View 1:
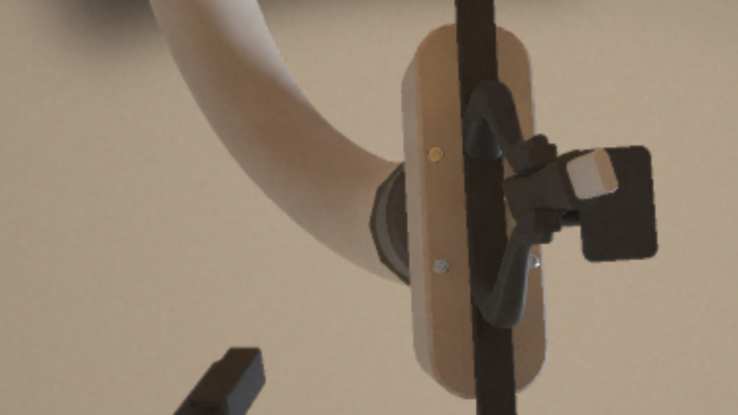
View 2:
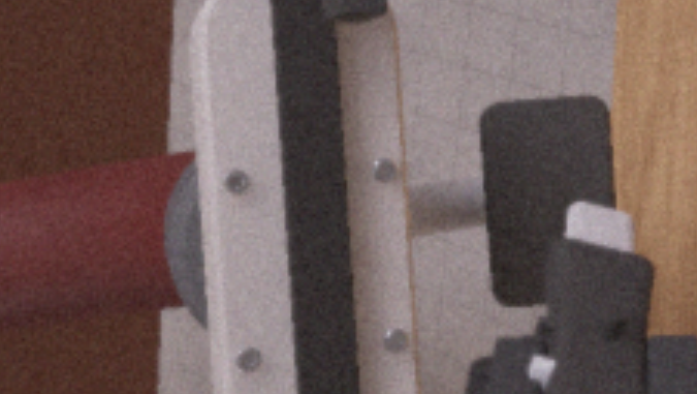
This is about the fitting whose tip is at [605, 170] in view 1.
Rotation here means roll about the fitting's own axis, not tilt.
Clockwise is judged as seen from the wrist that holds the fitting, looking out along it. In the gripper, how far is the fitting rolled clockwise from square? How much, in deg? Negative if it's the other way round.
16.5

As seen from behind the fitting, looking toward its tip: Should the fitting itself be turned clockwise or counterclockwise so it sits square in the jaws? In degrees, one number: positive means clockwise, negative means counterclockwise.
-16.5

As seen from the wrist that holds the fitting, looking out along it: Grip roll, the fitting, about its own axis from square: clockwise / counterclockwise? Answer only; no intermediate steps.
clockwise
